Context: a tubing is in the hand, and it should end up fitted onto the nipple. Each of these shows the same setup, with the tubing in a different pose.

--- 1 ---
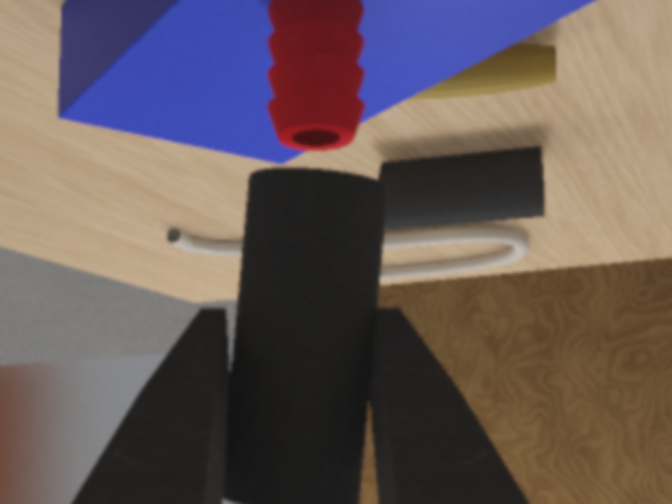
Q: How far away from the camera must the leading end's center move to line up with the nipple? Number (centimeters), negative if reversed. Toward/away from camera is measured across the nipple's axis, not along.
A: 0.22

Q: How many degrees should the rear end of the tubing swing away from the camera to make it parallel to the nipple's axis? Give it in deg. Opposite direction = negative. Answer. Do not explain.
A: -7.6

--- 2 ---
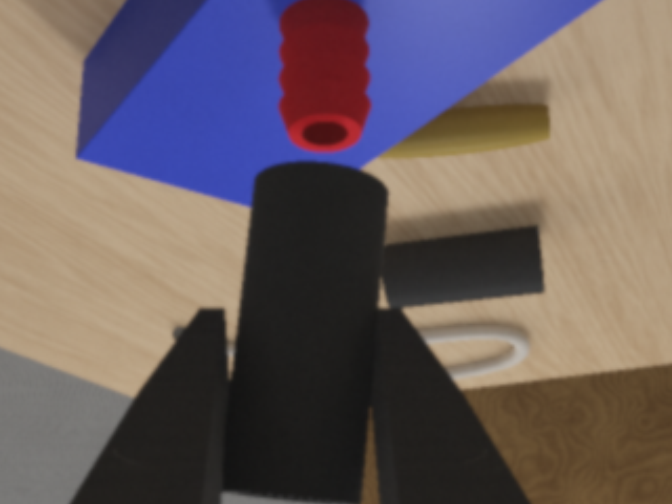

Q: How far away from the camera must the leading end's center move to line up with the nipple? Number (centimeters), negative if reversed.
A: 0.20

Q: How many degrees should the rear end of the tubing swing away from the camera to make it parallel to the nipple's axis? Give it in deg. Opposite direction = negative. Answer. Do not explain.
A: -6.7

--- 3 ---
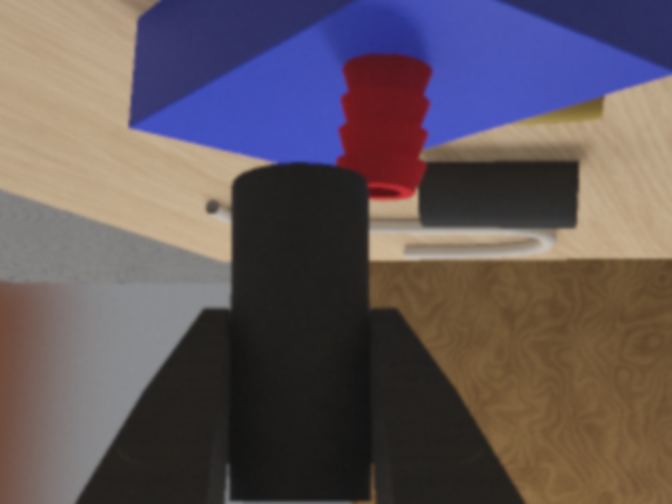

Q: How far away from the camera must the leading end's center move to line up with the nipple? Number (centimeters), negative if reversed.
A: 1.08

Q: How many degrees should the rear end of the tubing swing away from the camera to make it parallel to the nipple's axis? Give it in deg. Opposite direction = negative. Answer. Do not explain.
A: 3.8

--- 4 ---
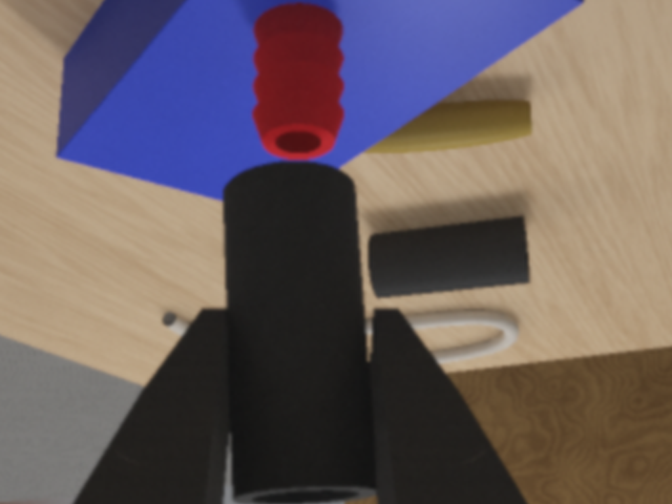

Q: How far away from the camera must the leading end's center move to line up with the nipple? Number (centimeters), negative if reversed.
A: 0.11

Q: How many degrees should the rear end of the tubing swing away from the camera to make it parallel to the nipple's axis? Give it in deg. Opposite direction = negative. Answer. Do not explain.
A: -0.1

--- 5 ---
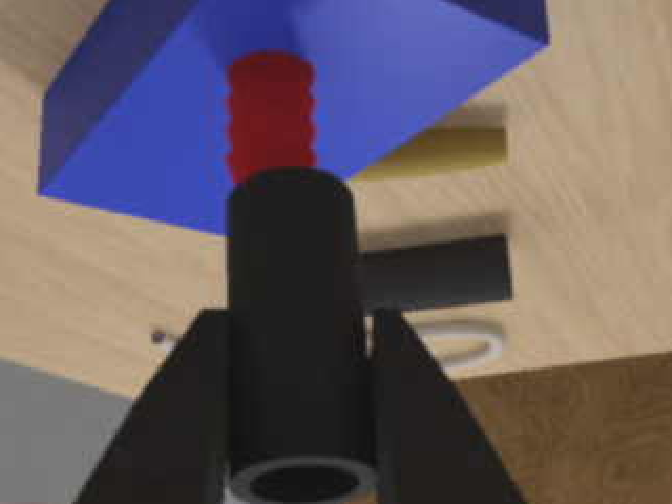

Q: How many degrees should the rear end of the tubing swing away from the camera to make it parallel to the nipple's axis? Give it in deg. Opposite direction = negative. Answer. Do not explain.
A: 12.6

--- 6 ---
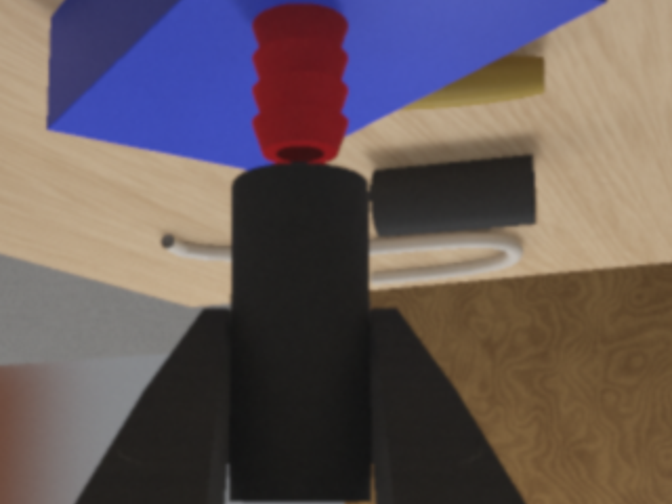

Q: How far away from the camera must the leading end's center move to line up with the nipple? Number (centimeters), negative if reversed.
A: 0.00

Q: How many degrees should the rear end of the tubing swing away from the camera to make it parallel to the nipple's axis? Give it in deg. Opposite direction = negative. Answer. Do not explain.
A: 0.0

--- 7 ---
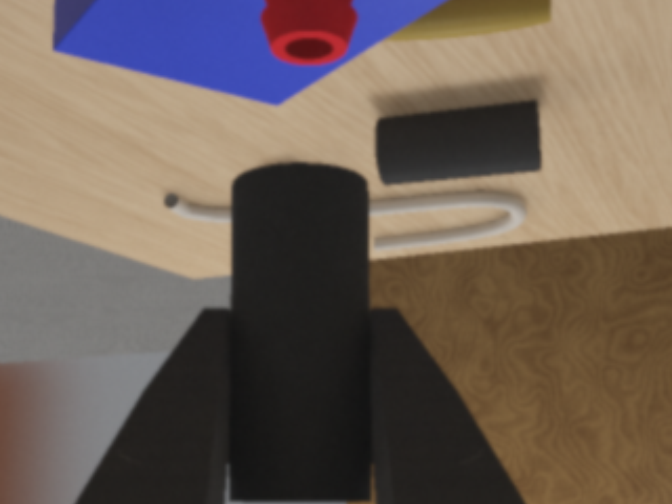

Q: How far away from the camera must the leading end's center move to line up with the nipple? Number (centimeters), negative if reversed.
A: -0.21

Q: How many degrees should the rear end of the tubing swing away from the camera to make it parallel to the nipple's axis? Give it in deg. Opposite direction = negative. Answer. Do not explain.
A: 0.0

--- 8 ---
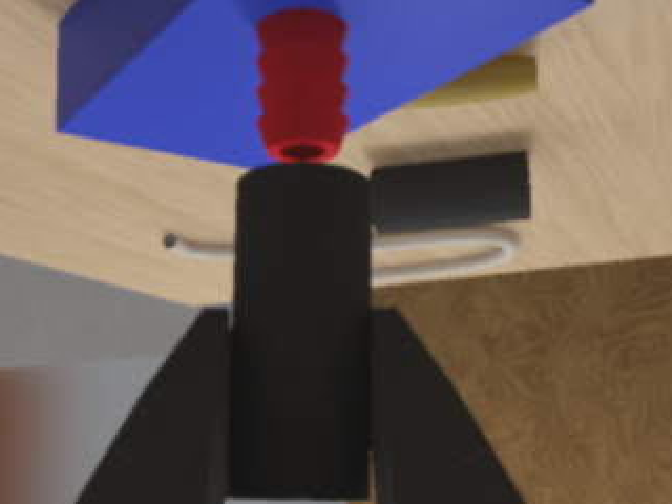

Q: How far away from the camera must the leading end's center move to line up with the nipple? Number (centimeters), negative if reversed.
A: 0.45

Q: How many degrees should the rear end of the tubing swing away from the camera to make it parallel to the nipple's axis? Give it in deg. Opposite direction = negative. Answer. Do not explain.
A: 2.6
